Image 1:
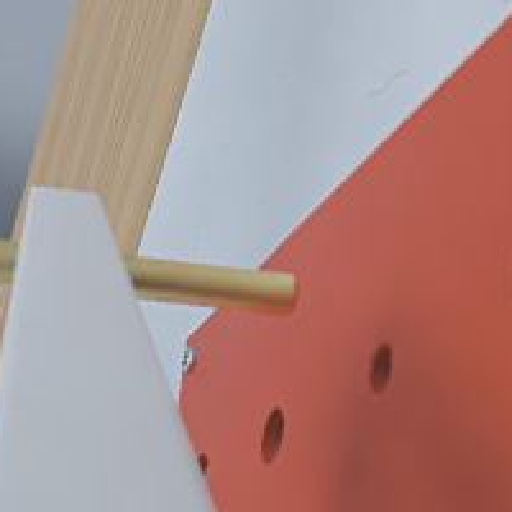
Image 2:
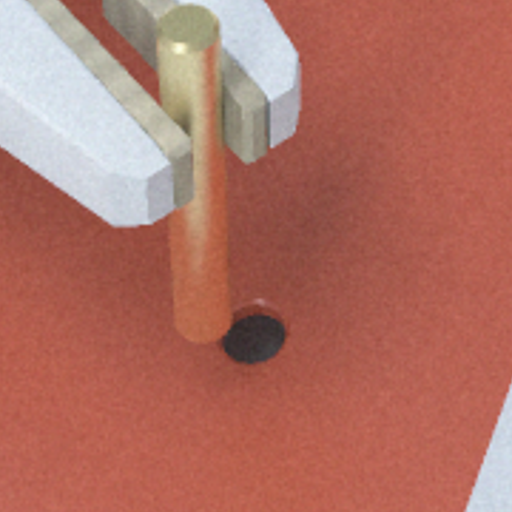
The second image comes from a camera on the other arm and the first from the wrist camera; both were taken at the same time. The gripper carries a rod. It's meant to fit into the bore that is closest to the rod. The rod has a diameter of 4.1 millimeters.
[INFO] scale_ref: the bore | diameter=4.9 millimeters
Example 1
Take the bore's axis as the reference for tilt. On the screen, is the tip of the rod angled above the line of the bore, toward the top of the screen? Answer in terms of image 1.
Yes

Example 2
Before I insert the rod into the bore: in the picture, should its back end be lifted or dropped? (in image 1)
Lifted

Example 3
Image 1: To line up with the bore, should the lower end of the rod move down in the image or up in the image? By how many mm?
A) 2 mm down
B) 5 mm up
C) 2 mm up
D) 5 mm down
D

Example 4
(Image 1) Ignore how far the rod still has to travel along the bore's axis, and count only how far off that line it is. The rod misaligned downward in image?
No

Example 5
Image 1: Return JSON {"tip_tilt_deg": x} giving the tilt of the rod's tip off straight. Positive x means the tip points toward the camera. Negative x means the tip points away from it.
{"tip_tilt_deg": 3}

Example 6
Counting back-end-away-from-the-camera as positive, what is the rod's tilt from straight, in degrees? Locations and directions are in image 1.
3 degrees
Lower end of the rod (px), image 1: [292, 295]
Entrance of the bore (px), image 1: [378, 369]
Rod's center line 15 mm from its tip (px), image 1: [137, 277]
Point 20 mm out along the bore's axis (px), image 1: [182, 322]
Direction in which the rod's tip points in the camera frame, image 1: [0.99, 0.12, 0.04]
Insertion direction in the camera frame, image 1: [0.97, 0.23, 0.11]
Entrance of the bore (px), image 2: [252, 331]
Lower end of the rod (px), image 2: [203, 321]
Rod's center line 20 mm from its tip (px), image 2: [194, 152]
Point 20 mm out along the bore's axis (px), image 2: [218, 195]
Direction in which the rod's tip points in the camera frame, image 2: [-0.08, 0.70, 0.71]
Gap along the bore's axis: 10 mm
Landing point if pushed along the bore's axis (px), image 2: [222, 387]
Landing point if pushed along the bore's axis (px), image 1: [392, 320]

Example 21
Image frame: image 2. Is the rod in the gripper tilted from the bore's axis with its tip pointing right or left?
Left
